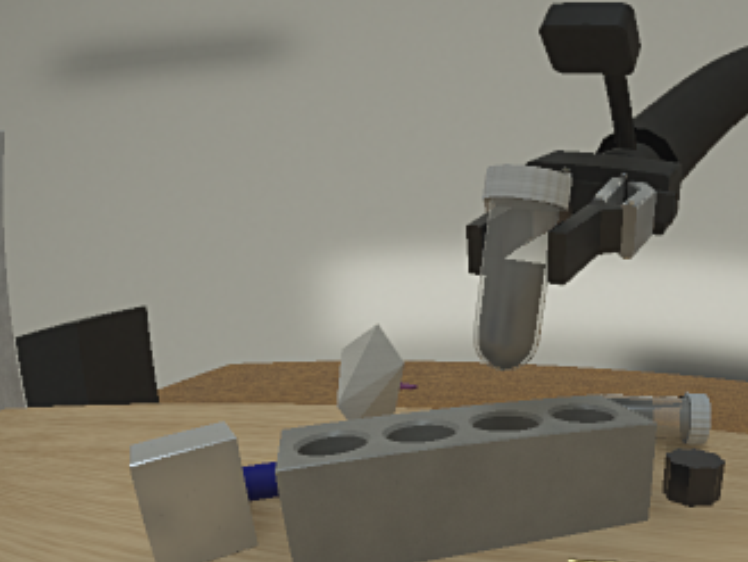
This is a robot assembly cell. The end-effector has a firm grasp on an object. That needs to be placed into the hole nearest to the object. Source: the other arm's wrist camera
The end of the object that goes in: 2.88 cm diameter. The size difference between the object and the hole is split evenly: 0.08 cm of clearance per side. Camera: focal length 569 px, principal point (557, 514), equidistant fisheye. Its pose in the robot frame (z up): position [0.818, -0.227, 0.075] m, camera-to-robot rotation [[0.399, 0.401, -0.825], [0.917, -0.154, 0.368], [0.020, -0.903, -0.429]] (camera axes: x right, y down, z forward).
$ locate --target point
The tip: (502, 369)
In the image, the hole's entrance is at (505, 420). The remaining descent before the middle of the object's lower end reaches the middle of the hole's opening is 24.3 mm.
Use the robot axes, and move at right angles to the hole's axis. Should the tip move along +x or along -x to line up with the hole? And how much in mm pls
Can't tell exactly from this view: somewhere between 10.0 mm -x and 1.0 mm +x. A closer look or another angle would help.
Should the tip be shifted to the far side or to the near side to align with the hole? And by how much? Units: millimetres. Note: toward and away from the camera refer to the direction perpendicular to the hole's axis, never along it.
Unclear from this view: somewhere between 2.0 mm to the near side and 14.0 mm to the far side. I'd look again from closer, or from another side.
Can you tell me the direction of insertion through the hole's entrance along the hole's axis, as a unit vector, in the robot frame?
[0.00, 0.00, -1.00]
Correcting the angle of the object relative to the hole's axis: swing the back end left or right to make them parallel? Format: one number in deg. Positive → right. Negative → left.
-7
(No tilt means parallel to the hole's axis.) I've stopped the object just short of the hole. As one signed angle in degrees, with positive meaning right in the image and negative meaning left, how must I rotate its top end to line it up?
-7°
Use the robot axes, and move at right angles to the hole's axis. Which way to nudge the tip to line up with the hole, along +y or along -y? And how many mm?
2.5 mm +y
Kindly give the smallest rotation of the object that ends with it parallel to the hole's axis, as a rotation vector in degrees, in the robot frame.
[7, -1, 0]
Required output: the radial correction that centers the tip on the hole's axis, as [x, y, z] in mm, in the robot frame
[-3.2, 2.5, 0.0]
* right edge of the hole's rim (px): (539, 420)
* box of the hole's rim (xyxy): [472, 411, 539, 430]
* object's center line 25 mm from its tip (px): (509, 312)
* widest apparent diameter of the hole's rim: 67 px
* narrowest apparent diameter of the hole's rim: 18 px
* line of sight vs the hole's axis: 74°
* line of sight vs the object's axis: 81°
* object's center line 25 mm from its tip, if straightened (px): (501, 312)
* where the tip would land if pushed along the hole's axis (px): (502, 422)
